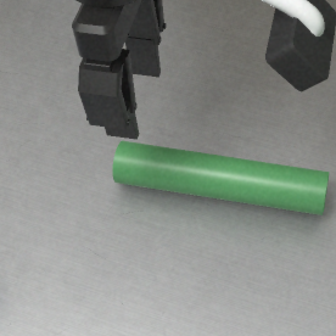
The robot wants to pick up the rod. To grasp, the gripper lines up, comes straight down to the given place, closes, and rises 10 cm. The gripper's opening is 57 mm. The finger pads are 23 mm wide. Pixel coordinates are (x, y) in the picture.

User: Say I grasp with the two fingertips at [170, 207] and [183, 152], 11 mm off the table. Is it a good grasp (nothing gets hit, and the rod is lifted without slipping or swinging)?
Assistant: Yes.
